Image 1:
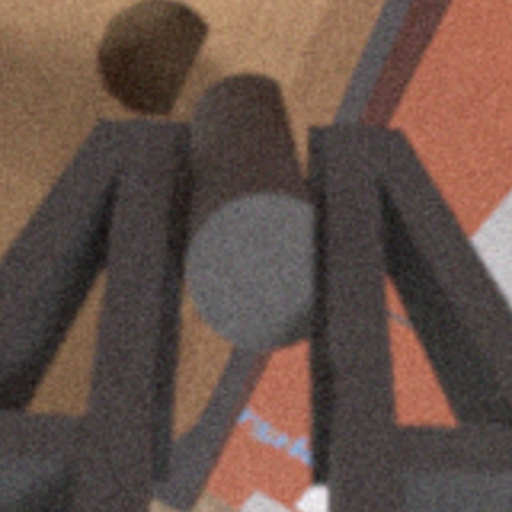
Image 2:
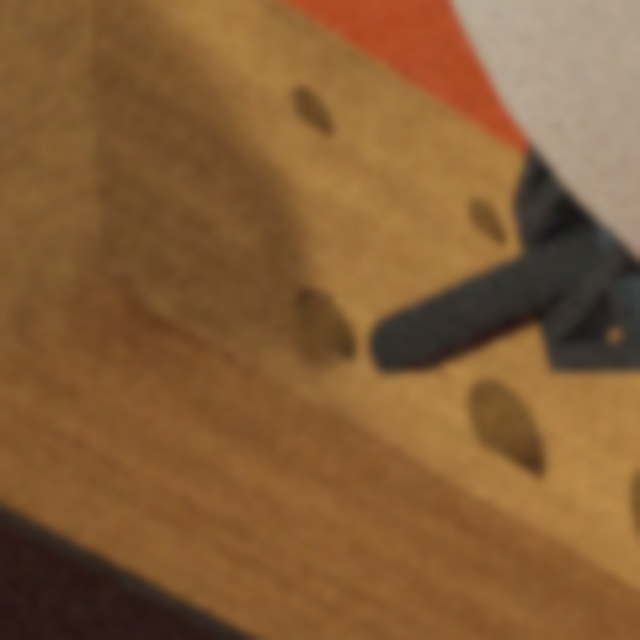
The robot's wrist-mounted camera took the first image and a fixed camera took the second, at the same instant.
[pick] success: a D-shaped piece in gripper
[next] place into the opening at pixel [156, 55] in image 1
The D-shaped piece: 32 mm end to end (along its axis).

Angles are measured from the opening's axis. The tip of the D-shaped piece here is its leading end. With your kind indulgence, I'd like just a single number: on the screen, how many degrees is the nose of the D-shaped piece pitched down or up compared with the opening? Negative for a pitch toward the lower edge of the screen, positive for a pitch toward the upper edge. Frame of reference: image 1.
+15°
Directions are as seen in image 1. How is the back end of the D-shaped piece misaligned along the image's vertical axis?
Tilted down
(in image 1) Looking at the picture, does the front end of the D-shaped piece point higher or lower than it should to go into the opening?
higher
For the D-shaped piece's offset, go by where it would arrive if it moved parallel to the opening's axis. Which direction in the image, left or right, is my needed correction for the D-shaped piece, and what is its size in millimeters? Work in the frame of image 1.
Left, 8 mm
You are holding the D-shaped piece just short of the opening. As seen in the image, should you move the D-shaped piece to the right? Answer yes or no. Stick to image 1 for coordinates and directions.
No
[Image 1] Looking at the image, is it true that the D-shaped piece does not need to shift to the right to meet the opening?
Yes
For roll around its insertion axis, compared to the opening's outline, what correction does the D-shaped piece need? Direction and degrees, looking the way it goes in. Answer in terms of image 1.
Clockwise 24°
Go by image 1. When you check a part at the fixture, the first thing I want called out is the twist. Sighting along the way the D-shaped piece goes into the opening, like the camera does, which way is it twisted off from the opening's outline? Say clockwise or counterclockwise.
counterclockwise
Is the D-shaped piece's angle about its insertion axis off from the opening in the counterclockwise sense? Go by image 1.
Yes.
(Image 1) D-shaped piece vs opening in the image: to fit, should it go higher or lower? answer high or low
high
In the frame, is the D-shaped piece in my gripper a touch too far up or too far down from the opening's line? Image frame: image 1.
down
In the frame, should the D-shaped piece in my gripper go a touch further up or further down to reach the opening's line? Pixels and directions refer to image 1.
up
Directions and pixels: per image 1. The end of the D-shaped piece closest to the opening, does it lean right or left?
It leans left.
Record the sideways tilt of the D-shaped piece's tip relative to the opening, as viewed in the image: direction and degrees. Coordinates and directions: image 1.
Left, 9°
